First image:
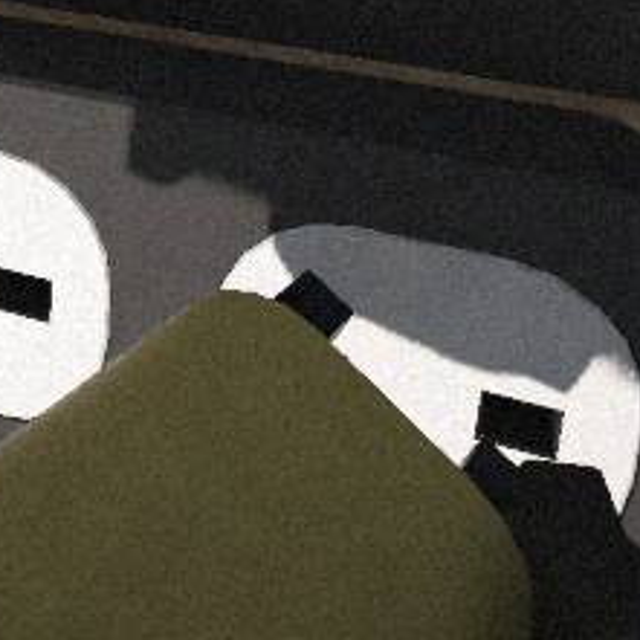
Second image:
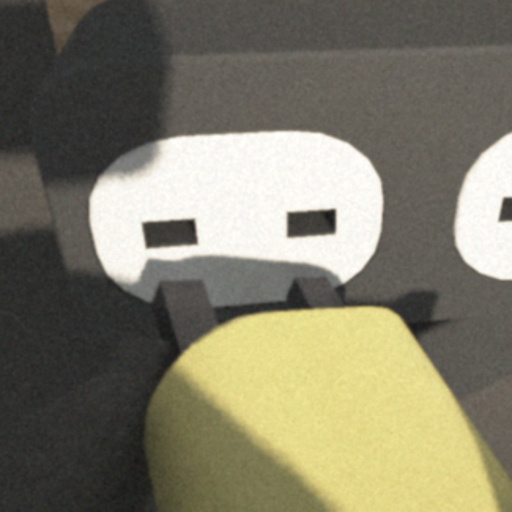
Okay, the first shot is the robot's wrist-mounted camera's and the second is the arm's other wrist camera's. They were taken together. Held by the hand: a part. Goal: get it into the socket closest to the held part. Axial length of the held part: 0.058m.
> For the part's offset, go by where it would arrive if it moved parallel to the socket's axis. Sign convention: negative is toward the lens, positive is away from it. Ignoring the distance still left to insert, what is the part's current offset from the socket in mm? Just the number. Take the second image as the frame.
6.1
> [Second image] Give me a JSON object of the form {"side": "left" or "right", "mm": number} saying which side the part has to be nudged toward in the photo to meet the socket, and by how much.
{"side": "left", "mm": 0.7}
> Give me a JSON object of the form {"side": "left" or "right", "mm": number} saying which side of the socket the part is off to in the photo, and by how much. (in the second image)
{"side": "right", "mm": 0.7}
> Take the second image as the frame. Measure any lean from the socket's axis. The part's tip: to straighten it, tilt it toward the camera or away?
Toward, by 2.8°.
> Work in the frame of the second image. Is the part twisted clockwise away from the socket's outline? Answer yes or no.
Yes
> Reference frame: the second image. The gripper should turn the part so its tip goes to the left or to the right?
So the tip goes to the right.
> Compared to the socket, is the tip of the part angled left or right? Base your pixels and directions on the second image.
Left.
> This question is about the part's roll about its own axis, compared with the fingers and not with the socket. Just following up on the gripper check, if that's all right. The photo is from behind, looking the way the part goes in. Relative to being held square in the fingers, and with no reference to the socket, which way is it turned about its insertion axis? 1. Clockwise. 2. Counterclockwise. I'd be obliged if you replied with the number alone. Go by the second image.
1
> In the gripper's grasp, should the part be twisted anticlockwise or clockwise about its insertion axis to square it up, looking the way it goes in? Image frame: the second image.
Anticlockwise
